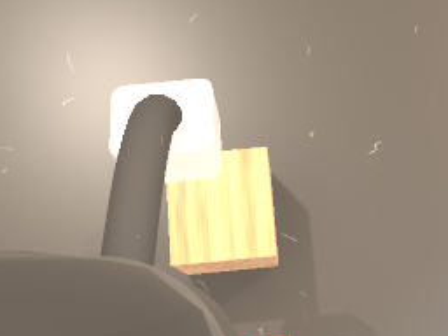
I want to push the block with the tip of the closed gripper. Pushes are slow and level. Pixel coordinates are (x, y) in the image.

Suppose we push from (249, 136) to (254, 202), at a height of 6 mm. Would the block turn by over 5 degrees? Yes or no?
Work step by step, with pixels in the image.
In the image, it goes mostly down.
The center of mass is at (225, 214). Projected to the push's height, it's at (228, 220).
The push's line passes right of the center of mass.
Pushing down, right of the center of mass, turns it clockwise.
Answer: Yes
